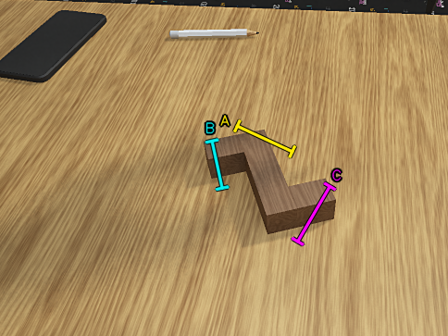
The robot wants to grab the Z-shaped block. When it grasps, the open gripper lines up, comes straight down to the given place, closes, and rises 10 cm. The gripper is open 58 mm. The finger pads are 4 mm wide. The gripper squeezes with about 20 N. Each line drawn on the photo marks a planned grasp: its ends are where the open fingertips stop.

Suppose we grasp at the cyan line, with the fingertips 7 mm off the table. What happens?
It's held firmly, and lifts cleanly.
